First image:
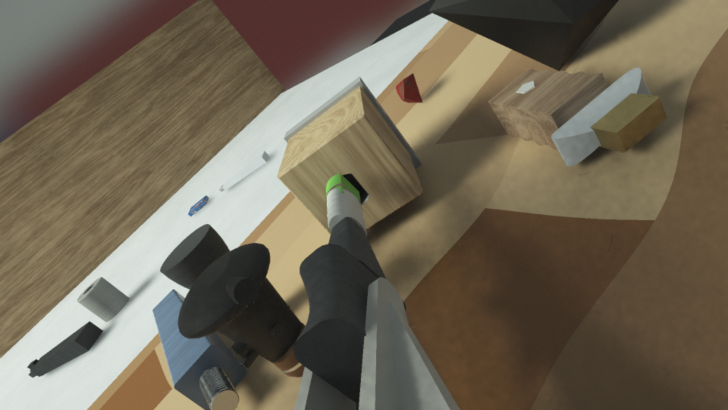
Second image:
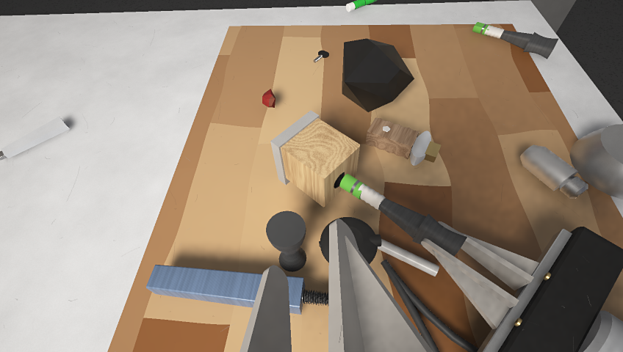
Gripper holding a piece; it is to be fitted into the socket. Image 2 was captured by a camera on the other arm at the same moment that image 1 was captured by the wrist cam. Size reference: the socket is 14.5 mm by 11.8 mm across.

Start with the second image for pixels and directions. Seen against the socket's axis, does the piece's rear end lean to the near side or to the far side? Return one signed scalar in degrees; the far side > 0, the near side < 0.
2
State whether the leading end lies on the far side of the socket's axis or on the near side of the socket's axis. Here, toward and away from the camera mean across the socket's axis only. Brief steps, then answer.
The second image: leading end at (344, 180), socket at (340, 180)
The first image: leading end at (342, 188), socket at (350, 191)
Let g be the gap along the axis, d the offset away from the second image's camera, and s the offset downward in the second image
s ≈ -2.1 mm
In the second image it looks 2.7 mm out along the axis: 0.94 g + 0.35 d = 2.7
In the first image it looks -3.0 mm across the axis (right is positive): 0.9 d - 0.44 s = -3.0
Solving: g = 4.5 mm, d = -4.4 mm
Final answer: Near side
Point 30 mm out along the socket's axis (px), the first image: (352, 230)
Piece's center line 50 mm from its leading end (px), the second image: (401, 216)
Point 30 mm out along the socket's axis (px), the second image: (370, 202)
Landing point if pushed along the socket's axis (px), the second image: (340, 176)
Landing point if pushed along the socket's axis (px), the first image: (342, 183)
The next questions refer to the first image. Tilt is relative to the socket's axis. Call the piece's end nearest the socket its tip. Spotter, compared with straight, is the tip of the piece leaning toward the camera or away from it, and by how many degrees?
Away from the camera, 2°
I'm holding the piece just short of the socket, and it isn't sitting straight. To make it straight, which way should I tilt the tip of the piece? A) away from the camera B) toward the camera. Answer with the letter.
B
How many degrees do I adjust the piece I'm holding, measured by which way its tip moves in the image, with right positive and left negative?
3°
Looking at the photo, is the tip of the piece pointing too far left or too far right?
It's pointing too far left.
